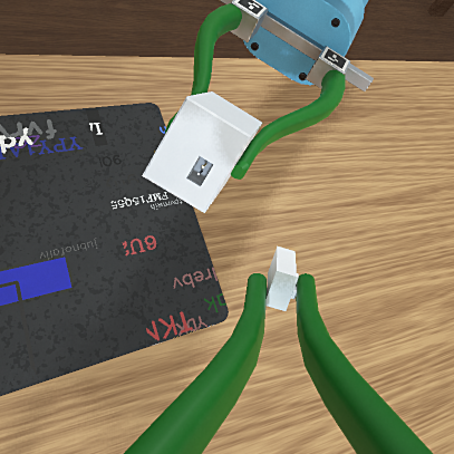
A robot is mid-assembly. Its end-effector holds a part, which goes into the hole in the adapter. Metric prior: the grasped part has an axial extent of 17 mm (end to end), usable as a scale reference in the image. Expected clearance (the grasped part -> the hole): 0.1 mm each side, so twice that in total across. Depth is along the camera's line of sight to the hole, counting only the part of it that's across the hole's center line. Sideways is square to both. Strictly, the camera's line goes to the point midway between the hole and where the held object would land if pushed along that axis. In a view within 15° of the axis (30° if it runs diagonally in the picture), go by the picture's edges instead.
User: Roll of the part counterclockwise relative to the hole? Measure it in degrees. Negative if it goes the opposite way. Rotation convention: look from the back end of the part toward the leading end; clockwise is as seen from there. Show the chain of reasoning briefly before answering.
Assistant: Across its leading end, its midline runs from (272, 259) to (290, 264)
Matched to the hole, that would run from (273, 257) to (289, 266)
So it's rolled about 13° counterclockwise
Final answer: 13

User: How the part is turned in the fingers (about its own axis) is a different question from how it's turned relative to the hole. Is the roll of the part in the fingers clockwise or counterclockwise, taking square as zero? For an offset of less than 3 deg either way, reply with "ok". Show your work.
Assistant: Across its leading end, its midline runs from (272, 259) to (290, 264)
Square in the fingers, that would run from (272, 261) to (290, 261)
So it's rolled about 18° clockwise
Final answer: clockwise

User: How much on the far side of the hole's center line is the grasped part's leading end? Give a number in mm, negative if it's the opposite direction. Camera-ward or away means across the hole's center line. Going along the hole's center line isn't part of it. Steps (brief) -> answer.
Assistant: Leading end at (281, 261), hole at (199, 171)
Gap along the axis ≈ 28.5 mm
Pushed straight in, it lands at (285, 231)
Its miss has a component of 17.6 px away from the camera
Scale that way ≈ 2.78 px/mm
Offset = 17.6 / 2.78 = 6.3 mm
Final answer: 6.3
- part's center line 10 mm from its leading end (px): (281, 278)
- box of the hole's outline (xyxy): [186, 155, 213, 186]
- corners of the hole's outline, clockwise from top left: (199, 155), (213, 164), (200, 186), (186, 178)
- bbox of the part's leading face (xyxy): [267, 245, 295, 277]
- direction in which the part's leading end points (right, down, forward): [0.00, -0.28, 0.96]
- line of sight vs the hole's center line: 16 deg
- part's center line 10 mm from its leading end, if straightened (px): (279, 275)
